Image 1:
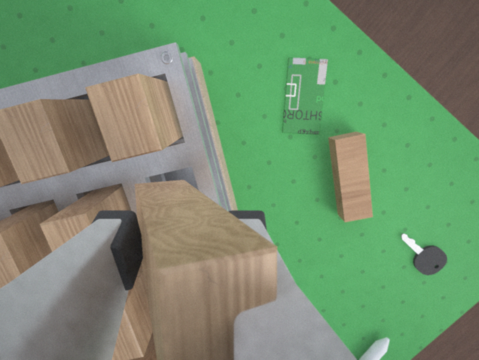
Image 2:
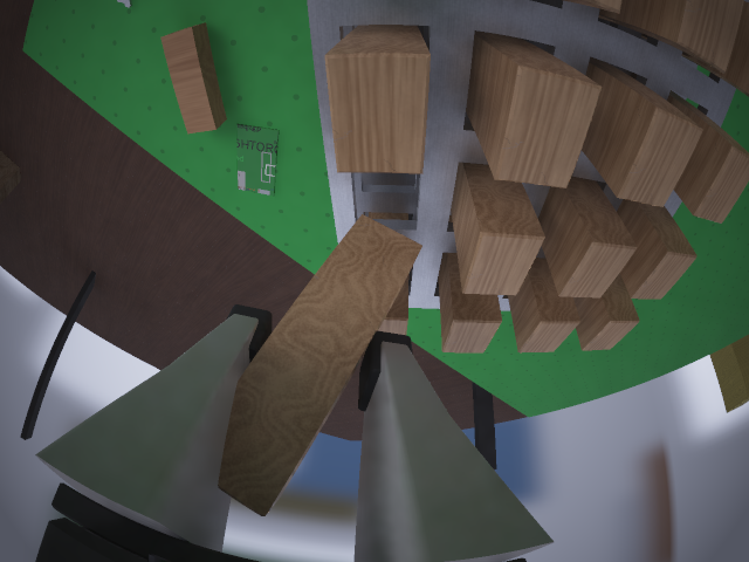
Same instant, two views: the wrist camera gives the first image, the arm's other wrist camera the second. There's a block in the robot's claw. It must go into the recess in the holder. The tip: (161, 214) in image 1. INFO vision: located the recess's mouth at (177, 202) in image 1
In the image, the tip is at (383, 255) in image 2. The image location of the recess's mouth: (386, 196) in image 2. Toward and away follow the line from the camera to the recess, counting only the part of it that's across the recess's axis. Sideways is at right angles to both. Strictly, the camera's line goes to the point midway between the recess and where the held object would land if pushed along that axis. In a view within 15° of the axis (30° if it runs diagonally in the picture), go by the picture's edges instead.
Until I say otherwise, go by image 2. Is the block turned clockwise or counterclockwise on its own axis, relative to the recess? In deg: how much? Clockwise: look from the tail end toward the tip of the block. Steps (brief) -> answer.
Across its tip, its midline runs from (358, 242) to (408, 269)
Matched to the recess, that would run from (358, 247) to (409, 265)
So it's rolled about 14° clockwise
Answer: clockwise, 14°
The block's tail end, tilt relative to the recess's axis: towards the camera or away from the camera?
away
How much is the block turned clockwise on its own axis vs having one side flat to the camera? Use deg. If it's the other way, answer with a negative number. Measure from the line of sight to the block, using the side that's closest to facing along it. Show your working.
Across its tip, its midline runs from (358, 242) to (408, 269)
Square to the camera, that would run from (359, 240) to (407, 271)
So it's rolled about 8° counterclockwise
Answer: -8
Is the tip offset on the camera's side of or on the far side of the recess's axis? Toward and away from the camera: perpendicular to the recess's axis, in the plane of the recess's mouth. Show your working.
Image 2: tip at (383, 255), recess at (386, 196)
Image 1: tip at (161, 214), recess at (177, 202)
Let g be the gap along the axis, d the offset away from image 2's camera, and s the offset to the right in image 2
s ≈ 0.5 mm
In image 2 it looks 19.1 mm out along the axis: 0.6 g + 0.8 d = 19.1
In image 1 it looks 7.5 mm out along the axis: 0.39 g - 0.7 d + 0.6 s = 7.5
Solving: g = 26.1 mm, d = 4.3 mm
Answer: far side
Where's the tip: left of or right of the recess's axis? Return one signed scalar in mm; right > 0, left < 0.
0.5
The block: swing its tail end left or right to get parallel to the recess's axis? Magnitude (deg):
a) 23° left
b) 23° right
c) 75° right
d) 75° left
b
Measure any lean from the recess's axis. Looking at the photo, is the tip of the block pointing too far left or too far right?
It's pointing too far right.
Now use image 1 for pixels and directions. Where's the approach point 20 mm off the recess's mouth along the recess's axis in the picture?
(168, 217)
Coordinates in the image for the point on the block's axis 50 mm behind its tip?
(187, 263)
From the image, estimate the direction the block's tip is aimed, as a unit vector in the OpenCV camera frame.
[-0.37, -0.13, 0.92]
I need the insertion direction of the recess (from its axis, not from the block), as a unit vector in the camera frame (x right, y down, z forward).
[0.00, -0.26, 0.97]
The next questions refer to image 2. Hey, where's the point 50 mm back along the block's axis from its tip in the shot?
(297, 389)
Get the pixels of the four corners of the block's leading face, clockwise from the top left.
(364, 215), (420, 244), (398, 289), (353, 265)
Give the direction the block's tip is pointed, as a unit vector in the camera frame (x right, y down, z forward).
[0.45, -0.72, 0.53]
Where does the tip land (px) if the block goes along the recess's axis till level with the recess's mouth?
(386, 205)
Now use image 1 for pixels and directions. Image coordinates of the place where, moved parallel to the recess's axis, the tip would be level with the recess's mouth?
(174, 194)
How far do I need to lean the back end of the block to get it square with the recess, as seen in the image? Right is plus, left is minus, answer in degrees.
-15°
